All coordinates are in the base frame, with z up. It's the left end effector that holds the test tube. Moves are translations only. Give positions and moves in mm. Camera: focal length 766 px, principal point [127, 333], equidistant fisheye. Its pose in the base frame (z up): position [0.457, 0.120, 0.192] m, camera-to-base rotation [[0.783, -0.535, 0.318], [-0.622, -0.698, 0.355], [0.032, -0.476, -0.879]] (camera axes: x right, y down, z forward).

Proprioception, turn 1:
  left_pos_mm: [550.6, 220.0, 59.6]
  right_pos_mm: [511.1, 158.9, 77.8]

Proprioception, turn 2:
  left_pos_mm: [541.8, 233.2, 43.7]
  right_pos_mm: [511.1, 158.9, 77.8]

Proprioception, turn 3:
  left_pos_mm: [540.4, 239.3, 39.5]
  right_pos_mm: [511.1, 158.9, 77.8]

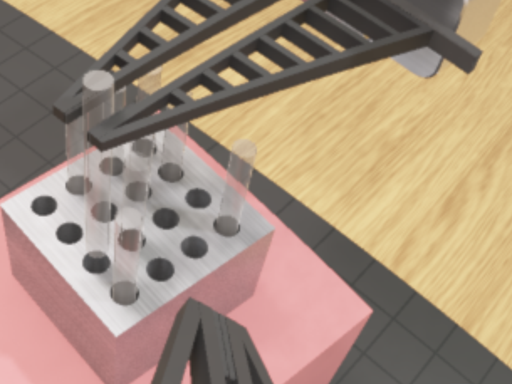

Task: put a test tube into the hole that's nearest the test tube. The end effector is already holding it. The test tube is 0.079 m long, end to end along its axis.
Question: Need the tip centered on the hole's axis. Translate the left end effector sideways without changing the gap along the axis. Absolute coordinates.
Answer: [540.3, 239.9, 39.5]
